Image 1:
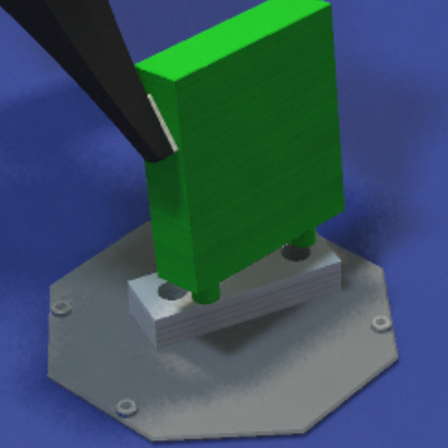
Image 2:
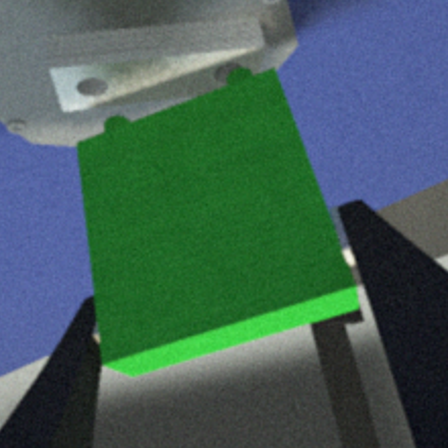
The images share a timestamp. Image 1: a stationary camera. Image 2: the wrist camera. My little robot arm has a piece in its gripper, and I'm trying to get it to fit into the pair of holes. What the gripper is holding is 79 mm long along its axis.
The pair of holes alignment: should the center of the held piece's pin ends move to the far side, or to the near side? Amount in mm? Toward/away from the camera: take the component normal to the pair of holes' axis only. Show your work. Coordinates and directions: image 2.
Image 2: tip at (176, 100), pair of holes at (161, 80)
Image 1: tip at (255, 269), pair of holes at (234, 271)
Let g be the gap along the axis, d the offset away from image 2's camera, and s the offset to the right in image 2
s ≈ 3.3 mm
In image 2 it looks 6.8 mm out along the axis: 0.81 g + 0.59 d - 0.01 s = 6.8
In image 1 it looks 0.3 mm out along the axis: 0.79 g - 0.53 d + 0.32 s = 0.3
Solving: g = 3.5 mm, d = 6.7 mm
=> Near side, 6.7 mm
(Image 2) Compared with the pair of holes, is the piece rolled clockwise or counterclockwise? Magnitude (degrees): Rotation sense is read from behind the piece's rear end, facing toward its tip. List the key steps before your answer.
Across its tip, its midline runs from (105, 127) to (251, 71)
Matched to the pair of holes, that would run from (96, 109) to (252, 90)
So it's rolled about 20° counterclockwise
=> Counterclockwise, 20°
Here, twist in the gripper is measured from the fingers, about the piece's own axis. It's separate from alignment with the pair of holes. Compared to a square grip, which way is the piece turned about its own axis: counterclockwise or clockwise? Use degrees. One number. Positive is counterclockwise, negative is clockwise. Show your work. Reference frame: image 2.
Across its tip, its midline runs from (105, 127) to (251, 71)
Square in the fingers, that would run from (108, 131) to (249, 66)
So it's rolled about 6° clockwise
=> -6
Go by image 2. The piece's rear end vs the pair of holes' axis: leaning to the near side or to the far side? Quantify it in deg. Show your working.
Tip at (176, 100)
50 mm back along its center line: (209, 235)
If it were straight, that would be at (207, 246)
The difference has a component of 8.2 px to the near side
At about 1.14 px/mm, that's 8.2 / 1.14 = 7.2 mm
Its rear end leans asin(7.2 / 50) = 8° that way, so its tip points to the far side
=> Near side, 8°
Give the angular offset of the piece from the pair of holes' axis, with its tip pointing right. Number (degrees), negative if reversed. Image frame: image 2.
-1
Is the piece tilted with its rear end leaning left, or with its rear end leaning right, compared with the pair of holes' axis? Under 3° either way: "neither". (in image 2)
neither
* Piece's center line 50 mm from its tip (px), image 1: (242, 123)
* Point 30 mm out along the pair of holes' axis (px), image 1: (232, 192)
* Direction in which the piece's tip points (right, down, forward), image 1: [0.09, 0.87, 0.49]
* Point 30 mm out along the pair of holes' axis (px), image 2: (178, 166)
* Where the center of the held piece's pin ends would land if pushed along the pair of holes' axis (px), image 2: (174, 90)
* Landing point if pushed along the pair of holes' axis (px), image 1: (255, 278)
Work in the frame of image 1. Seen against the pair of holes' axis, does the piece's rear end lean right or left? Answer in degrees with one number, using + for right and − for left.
-3
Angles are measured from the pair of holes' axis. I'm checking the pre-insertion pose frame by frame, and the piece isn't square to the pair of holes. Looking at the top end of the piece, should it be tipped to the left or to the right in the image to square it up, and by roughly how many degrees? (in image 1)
To the right, about 3°
